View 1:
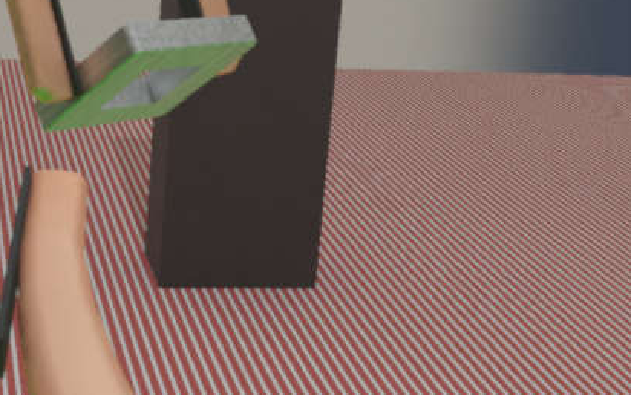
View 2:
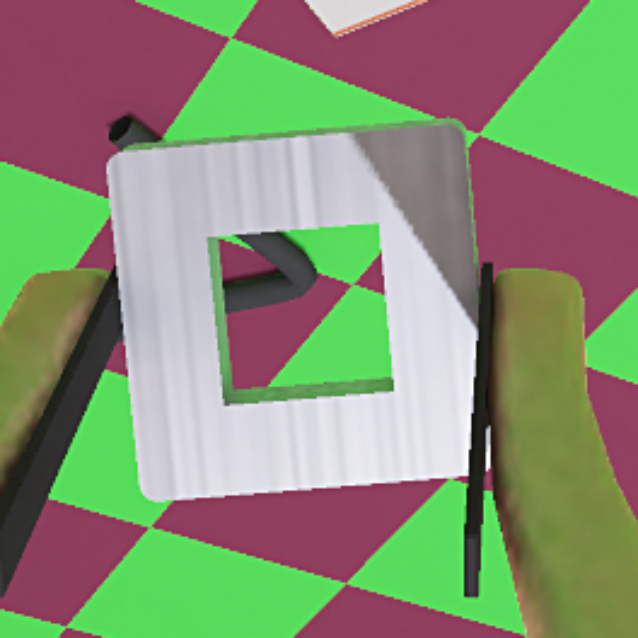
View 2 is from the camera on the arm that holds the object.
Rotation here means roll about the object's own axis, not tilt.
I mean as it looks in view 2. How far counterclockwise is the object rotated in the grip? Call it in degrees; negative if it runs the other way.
+5
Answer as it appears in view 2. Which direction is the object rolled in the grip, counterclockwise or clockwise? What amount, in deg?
Counterclockwise, 5 degrees
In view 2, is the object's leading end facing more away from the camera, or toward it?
Away
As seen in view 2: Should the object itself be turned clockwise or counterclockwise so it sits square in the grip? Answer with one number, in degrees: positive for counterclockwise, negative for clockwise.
-5
